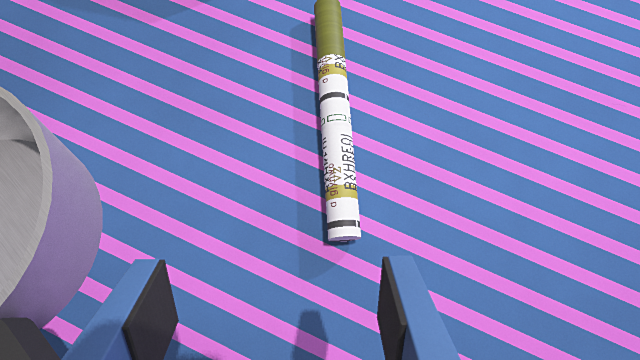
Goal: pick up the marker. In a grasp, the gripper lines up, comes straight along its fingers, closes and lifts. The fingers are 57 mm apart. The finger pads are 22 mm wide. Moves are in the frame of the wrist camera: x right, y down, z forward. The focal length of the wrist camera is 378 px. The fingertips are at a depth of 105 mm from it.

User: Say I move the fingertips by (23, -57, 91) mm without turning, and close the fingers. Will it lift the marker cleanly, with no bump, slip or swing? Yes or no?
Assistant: Yes

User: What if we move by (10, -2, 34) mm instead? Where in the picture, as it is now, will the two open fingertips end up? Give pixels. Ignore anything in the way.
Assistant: (237, 258) and (392, 256)

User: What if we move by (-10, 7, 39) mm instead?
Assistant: (185, 278) and (336, 276)

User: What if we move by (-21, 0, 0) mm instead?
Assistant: (94, 290) and (302, 287)
